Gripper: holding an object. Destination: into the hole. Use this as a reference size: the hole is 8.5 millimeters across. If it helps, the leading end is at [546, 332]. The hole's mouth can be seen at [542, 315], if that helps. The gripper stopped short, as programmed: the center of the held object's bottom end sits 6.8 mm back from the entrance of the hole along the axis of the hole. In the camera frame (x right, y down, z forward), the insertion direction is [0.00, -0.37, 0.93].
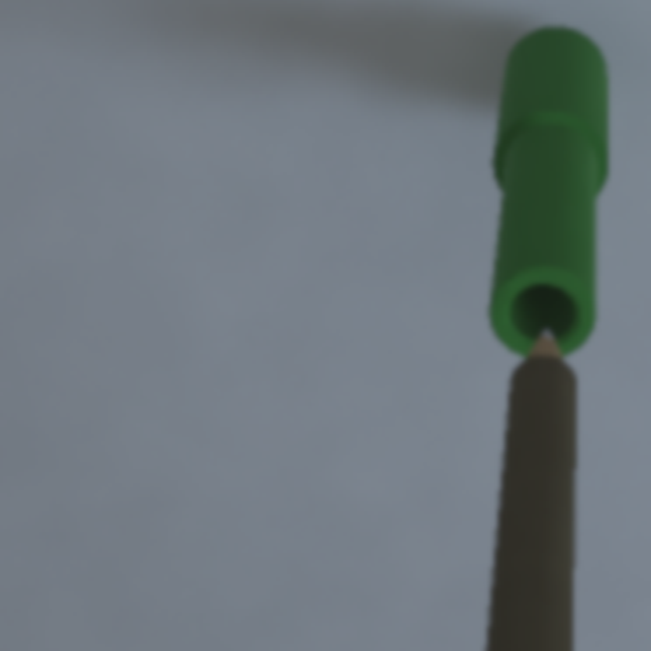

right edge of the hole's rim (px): [575, 317]
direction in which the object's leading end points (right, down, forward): [0.00, -0.35, 0.94]
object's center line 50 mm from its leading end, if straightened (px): [532, 603]
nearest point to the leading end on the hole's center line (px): [541, 343]
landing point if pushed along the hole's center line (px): [547, 305]
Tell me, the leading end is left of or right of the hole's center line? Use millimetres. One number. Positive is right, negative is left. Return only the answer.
0.6
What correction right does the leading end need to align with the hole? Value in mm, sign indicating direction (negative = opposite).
-0.6
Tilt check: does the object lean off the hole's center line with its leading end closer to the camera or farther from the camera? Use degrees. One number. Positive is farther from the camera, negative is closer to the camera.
1
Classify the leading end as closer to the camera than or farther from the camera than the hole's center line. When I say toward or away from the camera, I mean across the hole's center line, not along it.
closer
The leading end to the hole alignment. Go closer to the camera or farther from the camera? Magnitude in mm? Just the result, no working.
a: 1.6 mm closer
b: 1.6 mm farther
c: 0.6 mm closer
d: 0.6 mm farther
b
